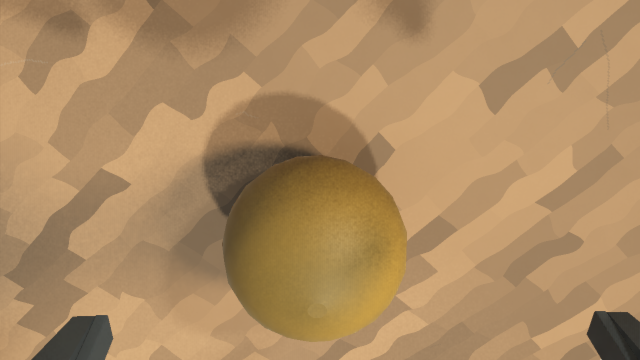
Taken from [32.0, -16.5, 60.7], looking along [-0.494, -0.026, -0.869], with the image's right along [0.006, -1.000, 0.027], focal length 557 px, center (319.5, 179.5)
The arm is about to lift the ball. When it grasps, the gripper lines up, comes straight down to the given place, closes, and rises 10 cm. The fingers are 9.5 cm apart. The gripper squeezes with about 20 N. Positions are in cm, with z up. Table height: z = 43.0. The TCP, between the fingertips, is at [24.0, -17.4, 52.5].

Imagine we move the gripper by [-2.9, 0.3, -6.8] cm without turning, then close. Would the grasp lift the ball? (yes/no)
yes

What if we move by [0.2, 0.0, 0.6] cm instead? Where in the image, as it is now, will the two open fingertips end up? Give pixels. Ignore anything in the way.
[100, 339] and [604, 334]
